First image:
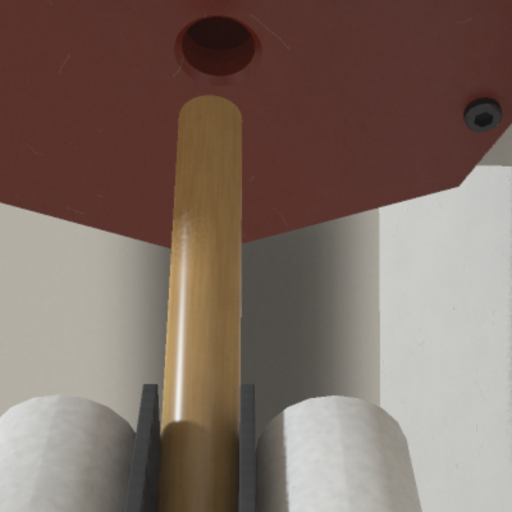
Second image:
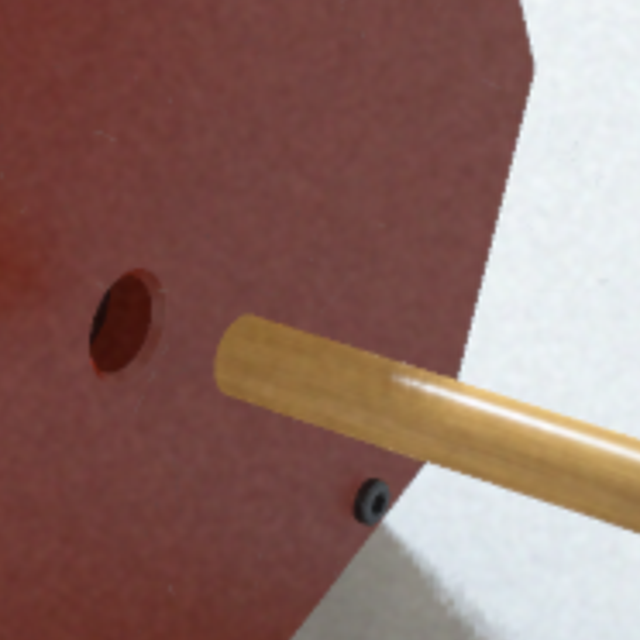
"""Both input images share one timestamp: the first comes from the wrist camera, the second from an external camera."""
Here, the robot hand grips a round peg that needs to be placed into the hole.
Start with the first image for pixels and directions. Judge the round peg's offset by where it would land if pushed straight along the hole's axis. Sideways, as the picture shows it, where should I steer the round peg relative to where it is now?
Further right

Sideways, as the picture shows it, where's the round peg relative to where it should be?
Too far left

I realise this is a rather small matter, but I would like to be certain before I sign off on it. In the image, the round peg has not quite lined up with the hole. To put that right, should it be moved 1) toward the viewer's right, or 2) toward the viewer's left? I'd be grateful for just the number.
1
